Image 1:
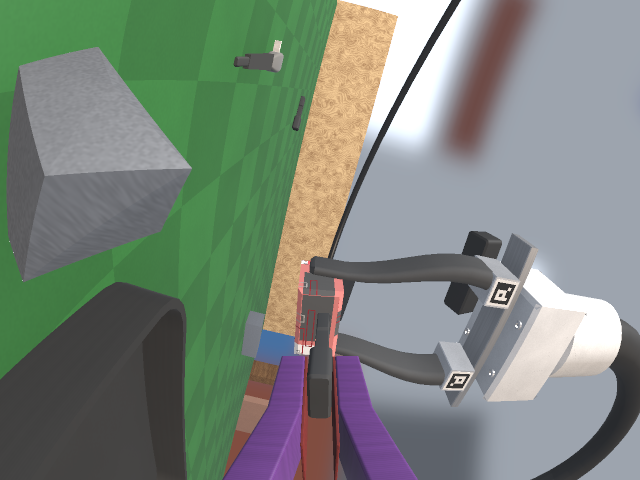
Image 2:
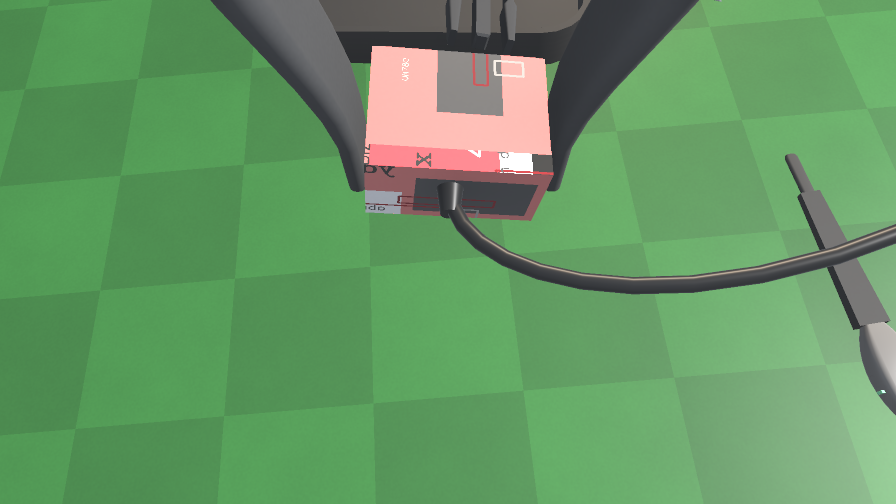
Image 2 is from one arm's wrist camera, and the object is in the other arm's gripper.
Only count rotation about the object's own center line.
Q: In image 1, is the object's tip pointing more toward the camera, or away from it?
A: away
